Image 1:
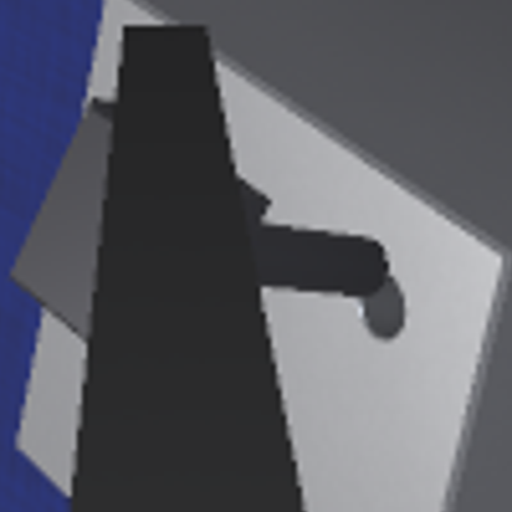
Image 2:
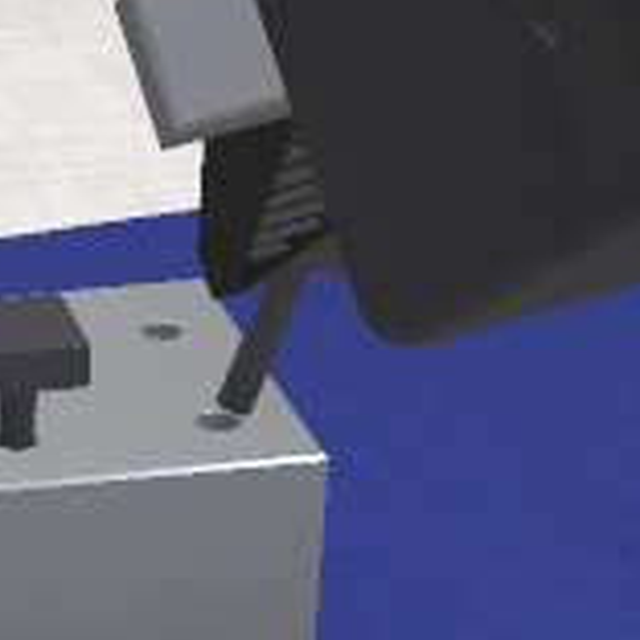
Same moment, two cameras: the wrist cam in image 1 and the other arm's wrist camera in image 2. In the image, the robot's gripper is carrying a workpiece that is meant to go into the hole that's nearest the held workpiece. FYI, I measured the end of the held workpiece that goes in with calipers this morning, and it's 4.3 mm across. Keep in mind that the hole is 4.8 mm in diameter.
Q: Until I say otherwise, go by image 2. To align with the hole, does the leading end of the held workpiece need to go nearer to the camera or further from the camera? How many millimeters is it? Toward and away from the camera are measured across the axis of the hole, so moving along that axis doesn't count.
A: 2 mm nearer
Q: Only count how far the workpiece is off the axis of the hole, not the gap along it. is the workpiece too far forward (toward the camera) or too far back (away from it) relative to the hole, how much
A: too far back, 2 mm
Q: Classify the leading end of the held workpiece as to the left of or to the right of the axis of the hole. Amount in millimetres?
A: 2 mm right
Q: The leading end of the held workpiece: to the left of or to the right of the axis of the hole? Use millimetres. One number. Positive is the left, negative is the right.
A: -2
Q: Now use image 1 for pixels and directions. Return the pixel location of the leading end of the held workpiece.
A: [364, 267]
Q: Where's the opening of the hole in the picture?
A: [380, 304]
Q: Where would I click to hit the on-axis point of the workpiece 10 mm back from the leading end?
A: [279, 256]
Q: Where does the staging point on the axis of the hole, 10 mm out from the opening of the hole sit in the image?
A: [277, 328]
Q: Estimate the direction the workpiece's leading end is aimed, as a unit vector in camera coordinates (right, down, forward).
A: [0.62, 0.26, 0.74]
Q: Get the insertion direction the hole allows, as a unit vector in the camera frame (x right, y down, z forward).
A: [0.76, 0.01, 0.66]
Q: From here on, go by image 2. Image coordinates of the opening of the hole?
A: [218, 420]
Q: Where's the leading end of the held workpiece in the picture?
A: [233, 405]
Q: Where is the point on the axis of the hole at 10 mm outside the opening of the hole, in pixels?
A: [222, 344]
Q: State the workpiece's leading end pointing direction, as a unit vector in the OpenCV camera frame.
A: [-0.25, 0.84, 0.48]
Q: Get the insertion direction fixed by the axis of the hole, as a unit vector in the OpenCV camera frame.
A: [0.05, 0.89, 0.45]
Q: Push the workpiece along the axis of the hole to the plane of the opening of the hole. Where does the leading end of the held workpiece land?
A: [233, 411]
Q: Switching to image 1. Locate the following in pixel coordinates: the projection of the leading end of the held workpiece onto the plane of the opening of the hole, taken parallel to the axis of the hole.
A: [371, 265]
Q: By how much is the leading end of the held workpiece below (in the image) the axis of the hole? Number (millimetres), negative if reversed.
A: -3
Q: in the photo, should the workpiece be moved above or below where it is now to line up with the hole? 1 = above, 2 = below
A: 2
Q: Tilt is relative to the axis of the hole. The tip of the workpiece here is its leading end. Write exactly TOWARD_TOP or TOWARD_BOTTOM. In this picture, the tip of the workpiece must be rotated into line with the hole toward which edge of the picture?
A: TOWARD_TOP
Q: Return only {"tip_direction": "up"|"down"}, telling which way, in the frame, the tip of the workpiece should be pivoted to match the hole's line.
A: {"tip_direction": "up"}
